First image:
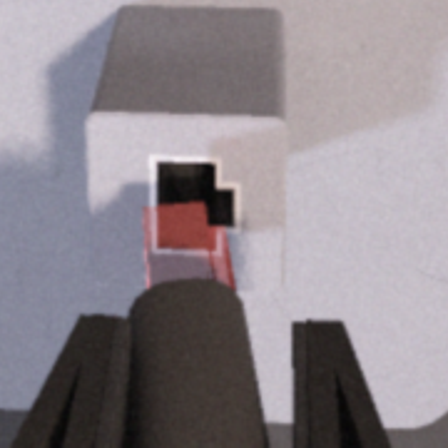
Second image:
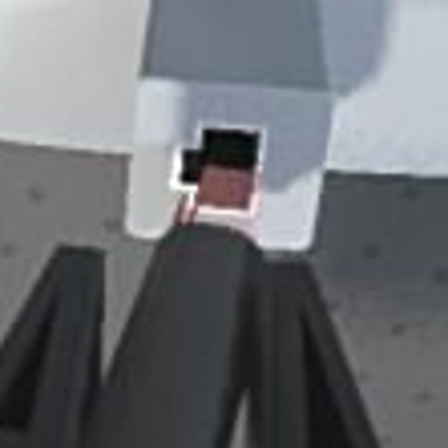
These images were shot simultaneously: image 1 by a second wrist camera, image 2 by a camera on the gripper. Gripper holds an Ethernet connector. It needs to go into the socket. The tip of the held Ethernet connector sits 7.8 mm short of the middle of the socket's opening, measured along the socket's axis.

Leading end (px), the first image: (175, 247)
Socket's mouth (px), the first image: (186, 206)
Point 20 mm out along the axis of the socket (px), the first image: (172, 326)
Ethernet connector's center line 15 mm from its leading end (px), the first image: (187, 349)
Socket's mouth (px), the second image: (226, 170)
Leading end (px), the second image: (231, 211)
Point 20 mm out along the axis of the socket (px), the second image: (223, 279)
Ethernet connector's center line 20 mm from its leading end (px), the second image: (198, 320)
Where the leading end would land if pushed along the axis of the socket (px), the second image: (232, 171)
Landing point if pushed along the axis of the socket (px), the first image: (180, 204)
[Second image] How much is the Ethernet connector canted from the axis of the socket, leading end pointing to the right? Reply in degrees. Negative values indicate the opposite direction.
9
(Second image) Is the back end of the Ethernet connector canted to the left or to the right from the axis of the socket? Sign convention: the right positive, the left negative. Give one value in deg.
-9
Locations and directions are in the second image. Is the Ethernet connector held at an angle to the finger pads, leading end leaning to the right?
Yes
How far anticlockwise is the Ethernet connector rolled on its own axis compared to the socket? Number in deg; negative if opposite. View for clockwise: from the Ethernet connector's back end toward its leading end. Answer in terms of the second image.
1
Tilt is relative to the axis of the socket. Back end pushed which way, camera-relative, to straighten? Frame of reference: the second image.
Away from the camera.
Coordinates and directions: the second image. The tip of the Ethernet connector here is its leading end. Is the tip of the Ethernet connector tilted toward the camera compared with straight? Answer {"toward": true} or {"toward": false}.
{"toward": false}
